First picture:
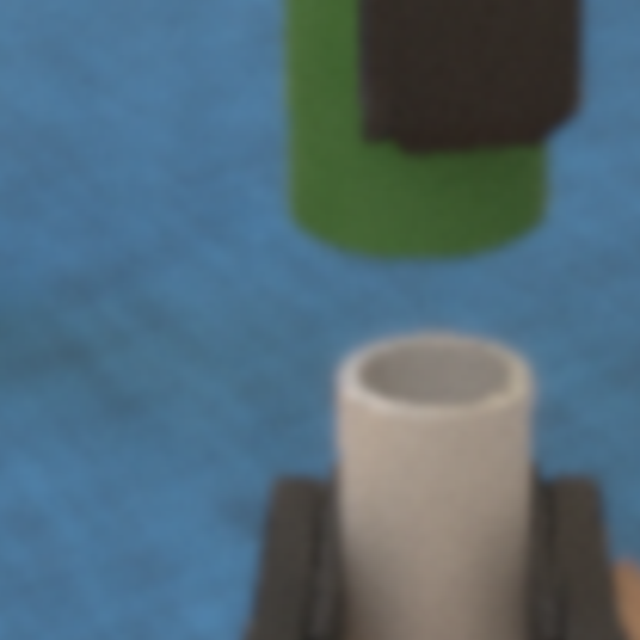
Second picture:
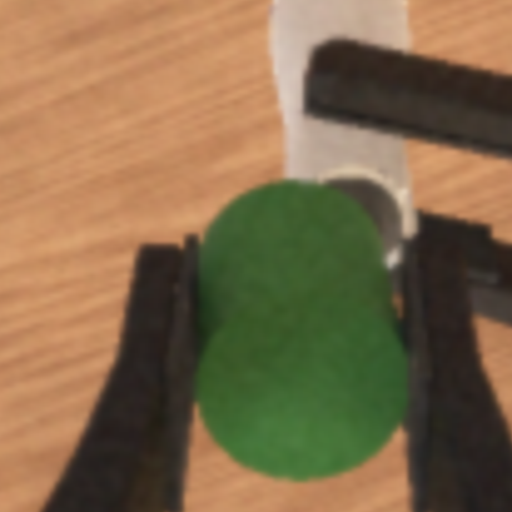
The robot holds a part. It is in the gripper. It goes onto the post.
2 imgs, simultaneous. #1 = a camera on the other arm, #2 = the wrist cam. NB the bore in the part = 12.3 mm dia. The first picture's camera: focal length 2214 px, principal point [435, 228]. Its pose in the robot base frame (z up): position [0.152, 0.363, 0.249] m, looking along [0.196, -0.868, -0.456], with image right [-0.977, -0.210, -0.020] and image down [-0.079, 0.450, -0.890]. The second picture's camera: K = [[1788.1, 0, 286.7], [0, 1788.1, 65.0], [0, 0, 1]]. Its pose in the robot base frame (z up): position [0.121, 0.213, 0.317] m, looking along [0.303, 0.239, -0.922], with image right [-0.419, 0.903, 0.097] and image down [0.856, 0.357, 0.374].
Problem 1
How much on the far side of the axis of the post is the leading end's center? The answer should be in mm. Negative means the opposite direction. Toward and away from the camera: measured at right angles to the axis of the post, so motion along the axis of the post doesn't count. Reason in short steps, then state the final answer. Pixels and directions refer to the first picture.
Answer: The first picture: leading end at [418, 210], post at [434, 372]
The second picture: leading end at [290, 264], post at [350, 224]
Let g be the gap along the axis, d the offset away from the first picture's camera, and s the offset to the right in the first picture
s ≈ -0.9 mm
In the first picture it looks 9.3 mm out along the axis: 0.91 g + 0.41 d = 9.3
In the second picture it looks -4.9 mm across the axis (right is positive): -0.96 d + 0.27 s = -4.9
Solving: g = 8.0 mm, d = 4.9 mm
=> 4.9
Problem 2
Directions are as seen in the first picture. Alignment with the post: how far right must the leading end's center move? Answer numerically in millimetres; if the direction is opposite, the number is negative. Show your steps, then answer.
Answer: Leading end at [418, 210], post at [434, 372]
Gap along the axis ≈ 8.0 mm
Pushed straight on, it lands at [419, 338]
Its miss has a component of 15.3 px left
Scale that way ≈ 17.41 px/mm
Offset = 15.3 / 17.41 = 0.9 mm
=> 0.9
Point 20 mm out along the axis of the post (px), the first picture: [432, 29]
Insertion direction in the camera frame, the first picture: [0.00, 0.94, 0.35]
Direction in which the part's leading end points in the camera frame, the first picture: [-0.01, 0.92, 0.40]
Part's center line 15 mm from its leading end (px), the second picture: [300, 358]
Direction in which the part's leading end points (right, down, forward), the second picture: [-0.04, -0.34, 0.94]
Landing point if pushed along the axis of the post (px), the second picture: [291, 222]
